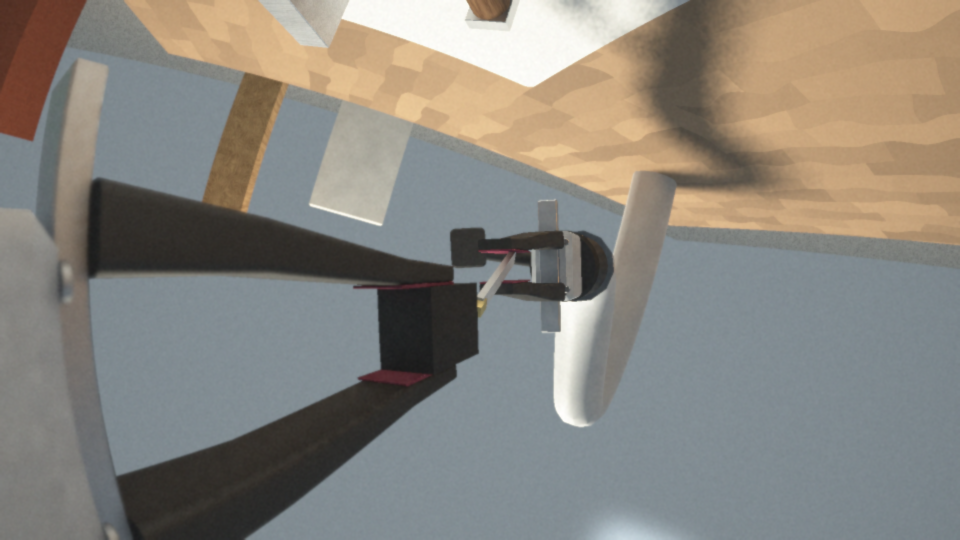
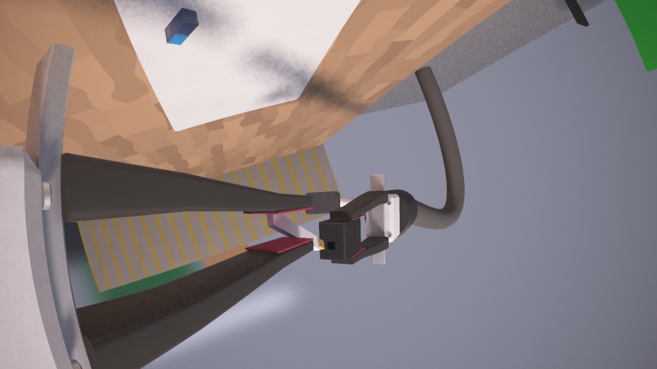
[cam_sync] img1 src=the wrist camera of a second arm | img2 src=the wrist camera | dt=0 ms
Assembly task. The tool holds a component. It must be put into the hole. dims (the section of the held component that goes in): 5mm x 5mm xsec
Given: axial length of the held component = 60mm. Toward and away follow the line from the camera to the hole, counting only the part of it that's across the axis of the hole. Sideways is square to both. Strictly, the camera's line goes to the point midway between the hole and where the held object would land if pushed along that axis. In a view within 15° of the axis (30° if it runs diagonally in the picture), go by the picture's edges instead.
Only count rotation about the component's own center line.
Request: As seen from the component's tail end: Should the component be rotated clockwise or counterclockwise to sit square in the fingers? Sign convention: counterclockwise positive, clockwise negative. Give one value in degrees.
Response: -16
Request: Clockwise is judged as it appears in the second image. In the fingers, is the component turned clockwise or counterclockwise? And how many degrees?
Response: 16° counterclockwise
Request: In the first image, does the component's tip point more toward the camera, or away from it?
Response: toward
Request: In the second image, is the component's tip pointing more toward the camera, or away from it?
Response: away
